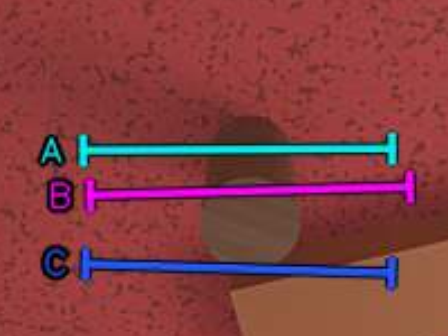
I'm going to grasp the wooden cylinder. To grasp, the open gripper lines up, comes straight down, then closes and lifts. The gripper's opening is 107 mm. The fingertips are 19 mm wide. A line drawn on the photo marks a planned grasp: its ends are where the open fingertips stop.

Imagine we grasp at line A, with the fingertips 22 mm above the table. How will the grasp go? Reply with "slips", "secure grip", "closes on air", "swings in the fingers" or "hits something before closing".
secure grip
